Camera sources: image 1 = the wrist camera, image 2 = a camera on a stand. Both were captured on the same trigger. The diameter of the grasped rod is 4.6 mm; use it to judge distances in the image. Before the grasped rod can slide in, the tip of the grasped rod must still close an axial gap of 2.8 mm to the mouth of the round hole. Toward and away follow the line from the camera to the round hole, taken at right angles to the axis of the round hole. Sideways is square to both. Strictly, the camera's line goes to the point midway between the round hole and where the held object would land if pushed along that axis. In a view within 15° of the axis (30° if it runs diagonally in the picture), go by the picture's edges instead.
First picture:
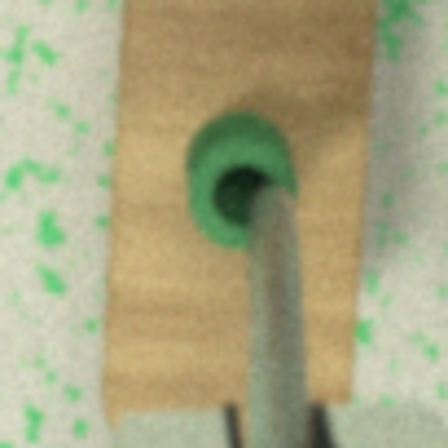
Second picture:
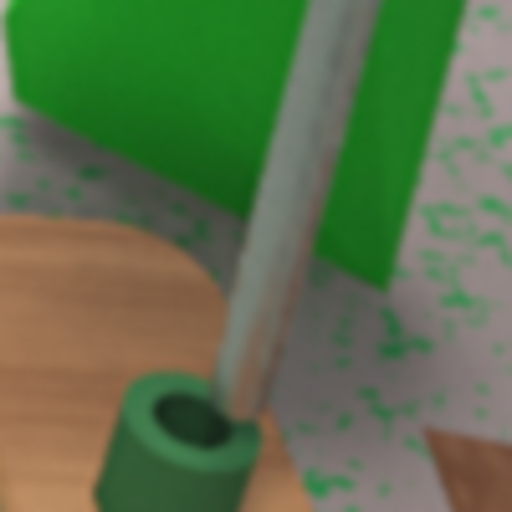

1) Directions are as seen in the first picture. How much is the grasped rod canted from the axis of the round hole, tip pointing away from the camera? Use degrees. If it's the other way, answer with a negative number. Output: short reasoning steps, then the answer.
If it were straight, the grasped rod would be seen about 19° from end-on
It's seen about 20° from end-on
Its rear end leans 20 - 19 = 1° away from the camera, so its tip points towards the camera
Final answer: -1
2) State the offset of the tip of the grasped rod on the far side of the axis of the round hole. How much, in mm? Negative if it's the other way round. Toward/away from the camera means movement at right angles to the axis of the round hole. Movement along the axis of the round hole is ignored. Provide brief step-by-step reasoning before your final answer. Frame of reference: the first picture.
The first picture: tip at (273, 210), round hole at (243, 195)
The second picture: tip at (236, 398), round hole at (192, 420)
Let g be the gap along the axis, d the offset away from the first picture's camera, and s the offset to the right in the first picture
s ≈ 2.5 mm
In the first picture it looks 1.7 mm out along the axis: 0.32 g + 0.95 d - 0.02 s = 1.7
In the second picture it looks 2.8 mm out along the axis: 0.78 g - 0.47 d + 0.42 s = 2.8
Solving: g = 2.8 mm, d = 0.9 mm
Final answer: 0.9
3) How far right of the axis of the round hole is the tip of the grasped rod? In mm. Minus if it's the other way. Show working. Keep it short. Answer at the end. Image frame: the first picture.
Tip at (273, 210), round hole at (243, 195)
Gap along the axis ≈ 2.8 mm
Pushed straight in, it lands at (271, 200)
Its miss has a component of 26.6 px right
Scale that way ≈ 10.45 px/mm
Offset = 26.6 / 10.45 = 2.5 mm
Final answer: 2.5
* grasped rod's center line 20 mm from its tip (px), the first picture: (275, 295)
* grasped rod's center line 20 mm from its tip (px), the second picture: (292, 195)
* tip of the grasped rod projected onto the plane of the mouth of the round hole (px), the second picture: (227, 425)
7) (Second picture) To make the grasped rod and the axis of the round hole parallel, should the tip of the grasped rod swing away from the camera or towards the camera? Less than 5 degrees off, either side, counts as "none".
none
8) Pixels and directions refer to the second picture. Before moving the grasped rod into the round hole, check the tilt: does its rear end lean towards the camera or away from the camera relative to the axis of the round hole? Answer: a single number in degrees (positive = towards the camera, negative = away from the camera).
3
